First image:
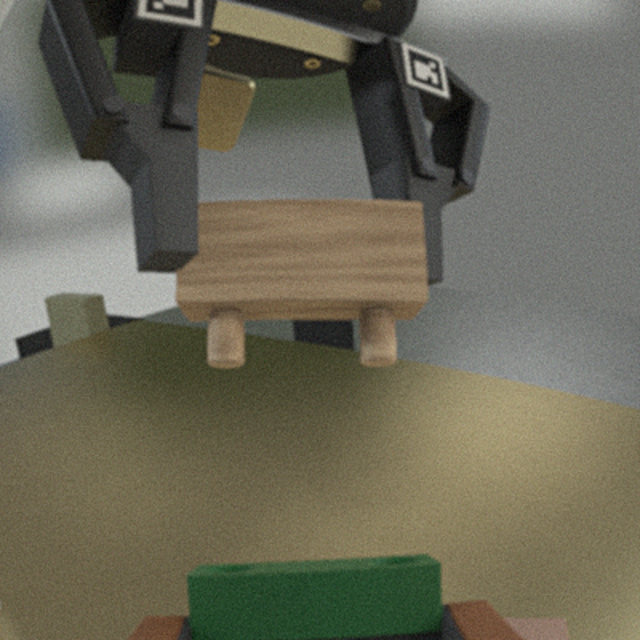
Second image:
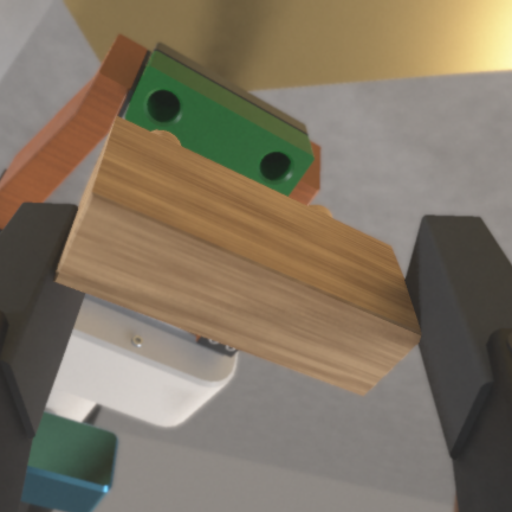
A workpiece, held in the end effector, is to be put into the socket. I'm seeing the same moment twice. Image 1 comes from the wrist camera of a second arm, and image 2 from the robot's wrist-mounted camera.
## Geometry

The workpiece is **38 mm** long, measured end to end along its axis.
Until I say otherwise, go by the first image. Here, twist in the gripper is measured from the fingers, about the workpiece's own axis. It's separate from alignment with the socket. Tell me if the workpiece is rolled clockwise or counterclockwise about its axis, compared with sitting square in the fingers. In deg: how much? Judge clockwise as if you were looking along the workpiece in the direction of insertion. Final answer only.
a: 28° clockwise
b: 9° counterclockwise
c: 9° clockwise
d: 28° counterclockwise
a

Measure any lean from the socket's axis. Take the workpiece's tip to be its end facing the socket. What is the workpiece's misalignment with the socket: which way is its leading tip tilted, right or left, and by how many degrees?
Left, 2 degrees

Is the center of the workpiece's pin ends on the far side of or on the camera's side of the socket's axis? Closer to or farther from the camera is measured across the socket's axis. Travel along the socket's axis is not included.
far side

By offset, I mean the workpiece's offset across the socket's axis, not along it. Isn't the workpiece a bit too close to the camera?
No

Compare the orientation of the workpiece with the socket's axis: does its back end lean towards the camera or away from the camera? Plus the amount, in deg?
1° towards
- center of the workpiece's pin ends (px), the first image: (302, 364)
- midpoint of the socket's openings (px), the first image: (313, 565)
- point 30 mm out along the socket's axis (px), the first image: (306, 424)
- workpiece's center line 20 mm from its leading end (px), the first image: (301, 282)
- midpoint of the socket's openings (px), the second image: (221, 138)
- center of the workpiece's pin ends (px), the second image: (239, 186)
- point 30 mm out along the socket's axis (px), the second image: (218, 190)
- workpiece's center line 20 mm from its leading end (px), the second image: (243, 241)
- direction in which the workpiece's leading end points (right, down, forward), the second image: [0.00, -0.63, 0.78]
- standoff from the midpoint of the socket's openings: 45 mm
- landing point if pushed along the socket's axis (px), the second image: (238, 106)
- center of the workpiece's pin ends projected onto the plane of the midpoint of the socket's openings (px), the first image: (311, 558)

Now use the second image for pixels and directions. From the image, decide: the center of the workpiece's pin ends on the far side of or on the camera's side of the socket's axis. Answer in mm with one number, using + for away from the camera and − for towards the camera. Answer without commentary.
-9

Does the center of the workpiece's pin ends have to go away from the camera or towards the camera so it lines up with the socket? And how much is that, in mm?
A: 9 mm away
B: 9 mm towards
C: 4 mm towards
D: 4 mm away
A

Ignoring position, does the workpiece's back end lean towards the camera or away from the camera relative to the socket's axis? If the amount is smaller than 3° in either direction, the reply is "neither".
neither

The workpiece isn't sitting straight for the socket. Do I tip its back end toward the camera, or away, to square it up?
Toward
